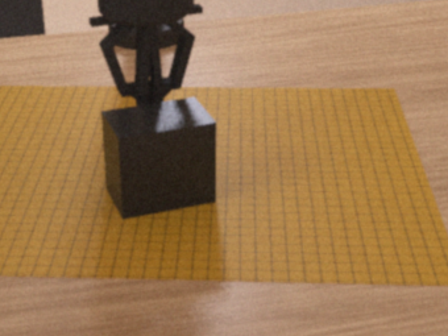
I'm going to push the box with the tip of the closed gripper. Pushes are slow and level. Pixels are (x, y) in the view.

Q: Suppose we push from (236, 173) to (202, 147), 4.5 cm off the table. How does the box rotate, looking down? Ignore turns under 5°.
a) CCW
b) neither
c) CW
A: a
